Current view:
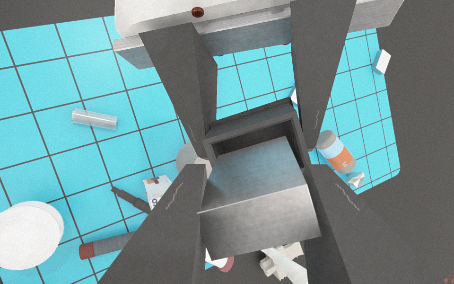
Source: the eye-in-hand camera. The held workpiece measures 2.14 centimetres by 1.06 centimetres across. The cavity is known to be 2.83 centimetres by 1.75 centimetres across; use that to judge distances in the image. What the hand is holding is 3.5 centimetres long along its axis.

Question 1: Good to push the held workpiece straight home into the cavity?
Yes. It's lined up and straight, so guide it straight in.
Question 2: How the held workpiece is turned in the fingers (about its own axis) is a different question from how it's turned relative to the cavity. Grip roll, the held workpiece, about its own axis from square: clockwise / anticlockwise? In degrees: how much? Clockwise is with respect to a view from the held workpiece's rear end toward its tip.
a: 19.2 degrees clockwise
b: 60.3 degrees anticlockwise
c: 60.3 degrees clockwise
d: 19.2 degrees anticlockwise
d
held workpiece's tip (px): (256, 161)
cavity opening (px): (257, 156)
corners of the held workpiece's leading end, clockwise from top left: (218, 155), (285, 135), (294, 167), (229, 185)
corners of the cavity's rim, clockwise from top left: (210, 145), (290, 120), (304, 168), (227, 189)
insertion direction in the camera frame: [0.11, -0.26, 0.96]
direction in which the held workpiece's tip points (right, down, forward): [0.11, -0.26, 0.96]
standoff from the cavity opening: 9.5 mm
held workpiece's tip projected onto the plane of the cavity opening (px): (256, 152)
